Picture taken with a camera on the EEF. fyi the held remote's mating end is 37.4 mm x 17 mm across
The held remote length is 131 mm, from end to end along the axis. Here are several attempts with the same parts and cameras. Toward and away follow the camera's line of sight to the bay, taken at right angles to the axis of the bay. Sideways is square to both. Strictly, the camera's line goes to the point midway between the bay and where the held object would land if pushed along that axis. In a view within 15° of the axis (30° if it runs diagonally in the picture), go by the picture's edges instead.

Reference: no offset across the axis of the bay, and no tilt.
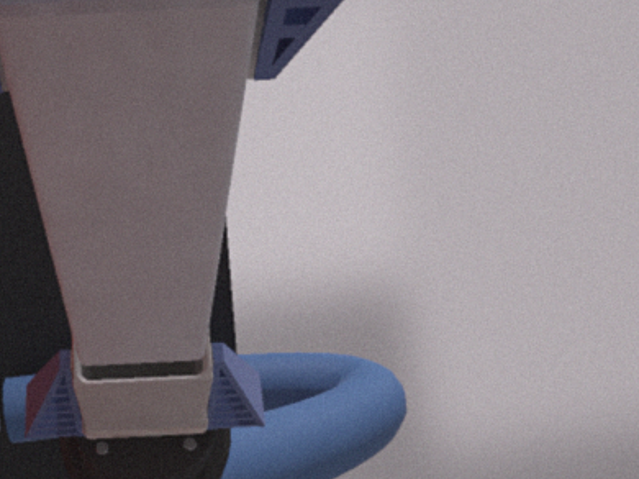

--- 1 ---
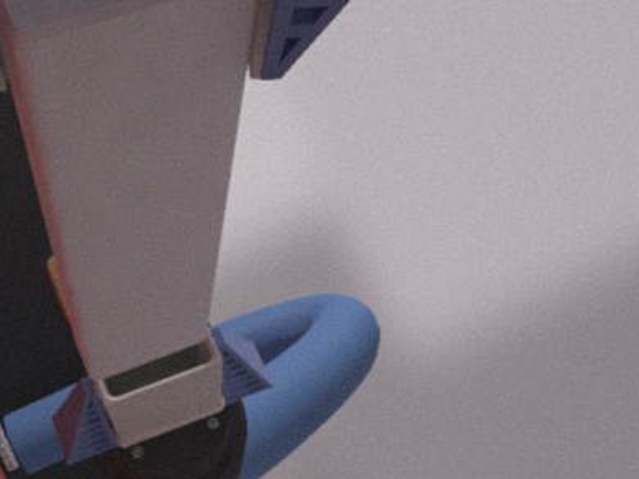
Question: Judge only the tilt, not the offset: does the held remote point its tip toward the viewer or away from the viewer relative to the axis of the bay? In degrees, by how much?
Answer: 1° toward

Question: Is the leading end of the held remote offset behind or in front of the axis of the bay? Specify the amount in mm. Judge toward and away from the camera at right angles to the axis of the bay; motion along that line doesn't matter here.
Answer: 5.9 mm in front

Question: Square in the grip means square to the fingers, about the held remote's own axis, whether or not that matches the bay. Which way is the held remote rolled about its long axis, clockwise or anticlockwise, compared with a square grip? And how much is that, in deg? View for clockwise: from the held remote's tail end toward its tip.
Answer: 19° anticlockwise

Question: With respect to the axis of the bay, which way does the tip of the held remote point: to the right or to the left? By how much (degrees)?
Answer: 4° left

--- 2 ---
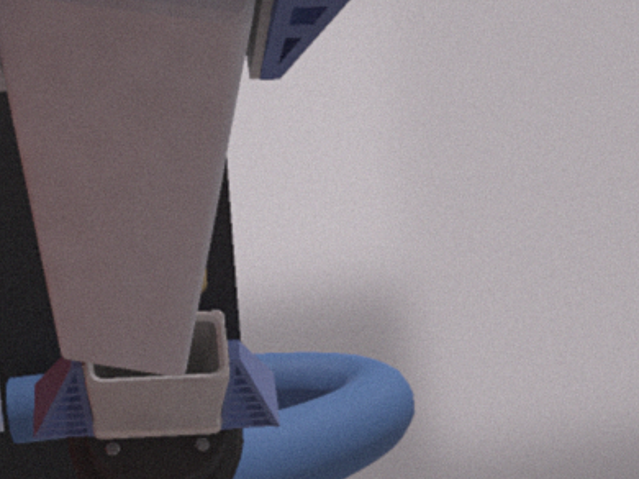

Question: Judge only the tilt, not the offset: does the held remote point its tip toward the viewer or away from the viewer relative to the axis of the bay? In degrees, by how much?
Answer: 1° toward

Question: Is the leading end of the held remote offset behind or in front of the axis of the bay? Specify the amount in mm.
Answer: 0.5 mm behind

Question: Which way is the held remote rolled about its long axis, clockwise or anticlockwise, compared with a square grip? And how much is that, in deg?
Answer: 12° clockwise

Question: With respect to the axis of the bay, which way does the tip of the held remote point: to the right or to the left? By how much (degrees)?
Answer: 2° left

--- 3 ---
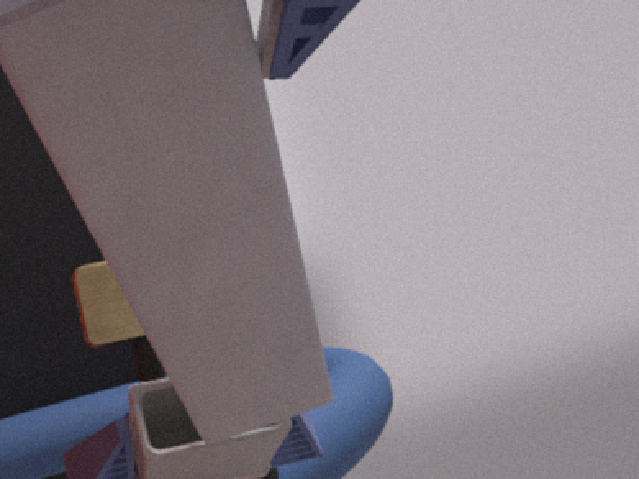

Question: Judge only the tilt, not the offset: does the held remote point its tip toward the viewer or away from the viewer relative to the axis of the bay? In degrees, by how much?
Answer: 4° toward

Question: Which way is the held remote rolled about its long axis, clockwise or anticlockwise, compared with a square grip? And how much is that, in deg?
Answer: 9° anticlockwise

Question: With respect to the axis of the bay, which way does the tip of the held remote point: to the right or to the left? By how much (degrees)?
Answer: 21° right

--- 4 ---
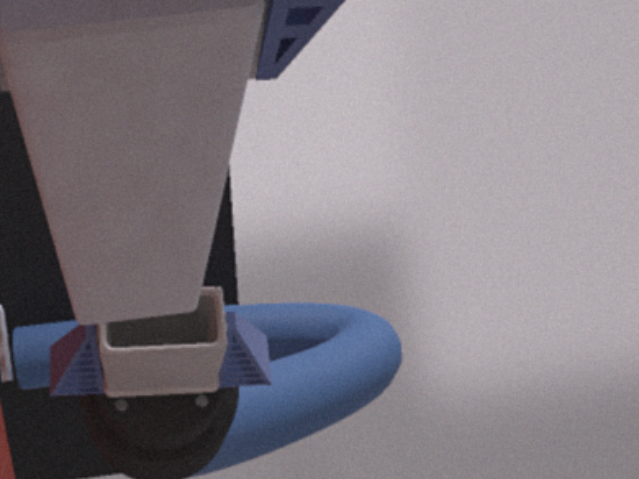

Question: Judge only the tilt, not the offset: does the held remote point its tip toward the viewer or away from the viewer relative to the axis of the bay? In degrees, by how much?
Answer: 3° away

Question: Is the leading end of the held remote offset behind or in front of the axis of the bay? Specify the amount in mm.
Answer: 0.6 mm in front

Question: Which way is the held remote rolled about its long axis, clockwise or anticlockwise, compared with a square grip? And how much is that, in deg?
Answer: 5° anticlockwise

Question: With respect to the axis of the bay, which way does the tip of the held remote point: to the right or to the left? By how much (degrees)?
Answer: 1° left

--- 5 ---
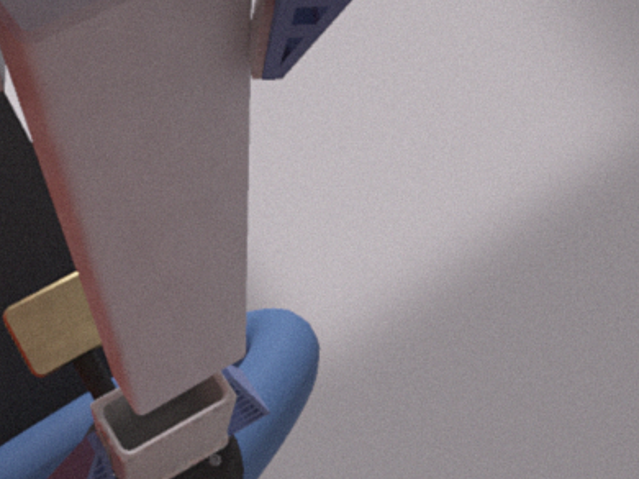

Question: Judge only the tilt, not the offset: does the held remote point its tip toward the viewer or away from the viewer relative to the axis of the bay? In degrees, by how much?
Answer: 4° toward

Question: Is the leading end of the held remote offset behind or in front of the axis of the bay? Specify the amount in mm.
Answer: 2.6 mm behind

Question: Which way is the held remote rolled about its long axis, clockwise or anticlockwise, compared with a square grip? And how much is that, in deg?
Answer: 27° anticlockwise

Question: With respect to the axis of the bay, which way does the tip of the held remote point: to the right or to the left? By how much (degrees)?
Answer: 6° right
